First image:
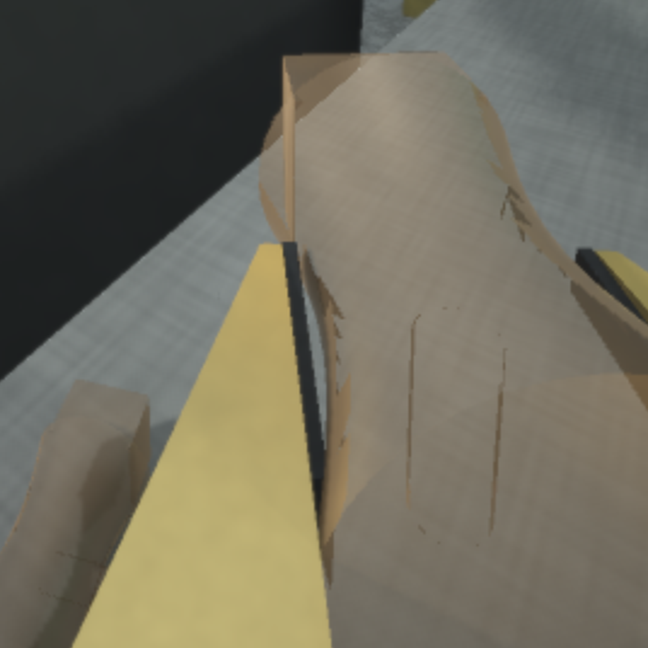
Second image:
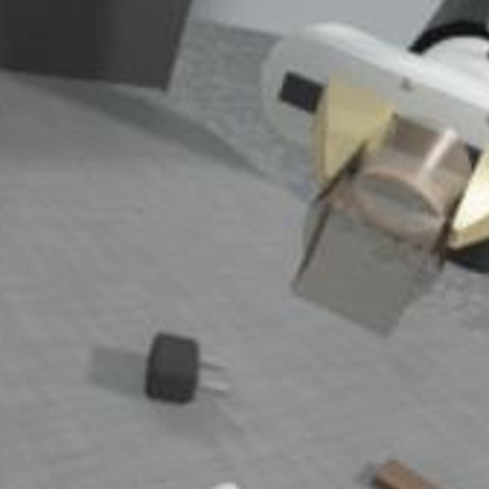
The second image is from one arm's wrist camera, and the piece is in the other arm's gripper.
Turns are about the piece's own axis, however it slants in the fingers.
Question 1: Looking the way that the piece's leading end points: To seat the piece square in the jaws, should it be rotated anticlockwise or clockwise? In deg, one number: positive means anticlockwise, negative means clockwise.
-2
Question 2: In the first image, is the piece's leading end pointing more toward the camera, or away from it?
Away
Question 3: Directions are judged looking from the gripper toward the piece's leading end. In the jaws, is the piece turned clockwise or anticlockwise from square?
Anticlockwise
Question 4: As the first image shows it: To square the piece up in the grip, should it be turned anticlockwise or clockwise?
Clockwise
